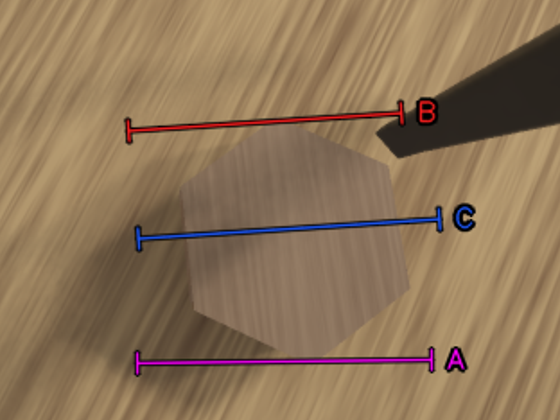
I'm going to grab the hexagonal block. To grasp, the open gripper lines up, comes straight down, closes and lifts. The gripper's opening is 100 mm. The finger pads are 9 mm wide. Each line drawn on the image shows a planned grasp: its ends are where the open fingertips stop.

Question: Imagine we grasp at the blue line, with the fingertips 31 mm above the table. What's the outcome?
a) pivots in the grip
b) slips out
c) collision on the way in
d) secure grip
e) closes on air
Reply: d
